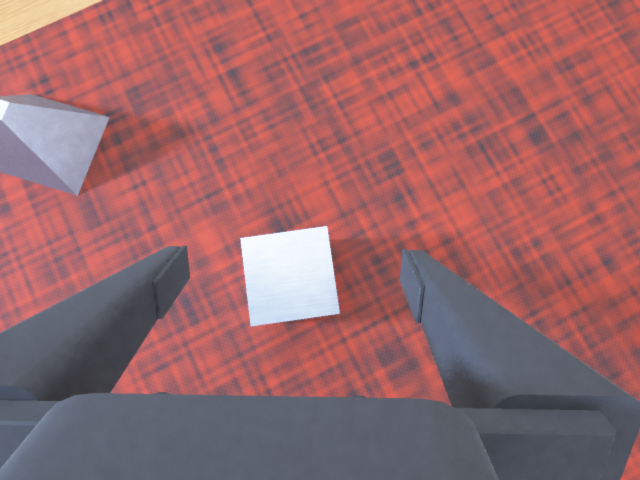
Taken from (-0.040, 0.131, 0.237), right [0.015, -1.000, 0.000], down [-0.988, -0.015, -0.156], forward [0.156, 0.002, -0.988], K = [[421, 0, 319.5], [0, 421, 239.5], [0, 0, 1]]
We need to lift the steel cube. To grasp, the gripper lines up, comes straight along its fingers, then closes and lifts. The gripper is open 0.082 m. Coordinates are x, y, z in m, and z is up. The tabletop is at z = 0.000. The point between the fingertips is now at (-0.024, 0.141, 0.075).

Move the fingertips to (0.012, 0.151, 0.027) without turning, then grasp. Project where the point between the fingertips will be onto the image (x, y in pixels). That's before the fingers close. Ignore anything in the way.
(283, 203)

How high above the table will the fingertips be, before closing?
0.027 m

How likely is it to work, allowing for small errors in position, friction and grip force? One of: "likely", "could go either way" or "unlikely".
unlikely
